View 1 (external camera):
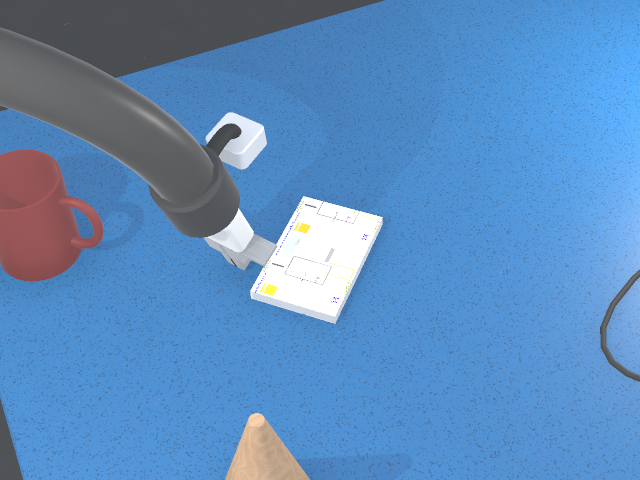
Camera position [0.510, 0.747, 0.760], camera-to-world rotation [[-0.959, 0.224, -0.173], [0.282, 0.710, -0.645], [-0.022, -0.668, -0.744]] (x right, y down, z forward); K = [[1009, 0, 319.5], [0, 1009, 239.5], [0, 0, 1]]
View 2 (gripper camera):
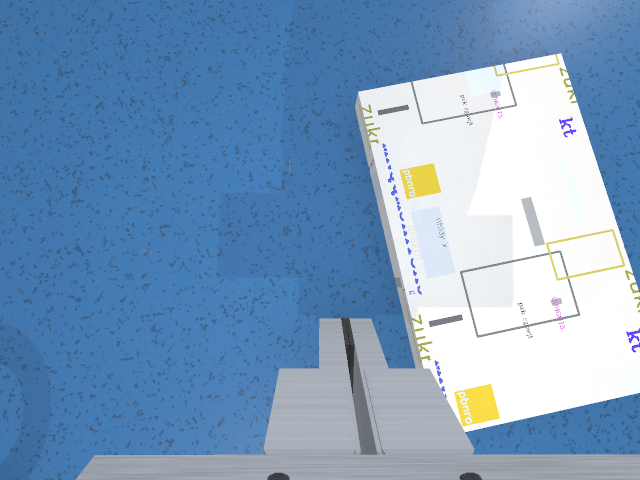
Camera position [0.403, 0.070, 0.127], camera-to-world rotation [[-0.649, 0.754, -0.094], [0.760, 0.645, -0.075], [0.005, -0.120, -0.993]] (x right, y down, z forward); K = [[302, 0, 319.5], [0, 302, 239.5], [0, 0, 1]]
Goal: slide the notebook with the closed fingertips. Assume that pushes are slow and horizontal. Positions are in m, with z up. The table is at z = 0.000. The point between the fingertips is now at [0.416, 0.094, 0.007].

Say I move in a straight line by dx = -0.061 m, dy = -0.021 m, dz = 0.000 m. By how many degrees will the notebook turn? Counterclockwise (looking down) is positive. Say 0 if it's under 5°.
-15

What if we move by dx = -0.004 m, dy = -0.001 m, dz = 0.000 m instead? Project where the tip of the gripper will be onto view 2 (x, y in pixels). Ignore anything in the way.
[349, 330]
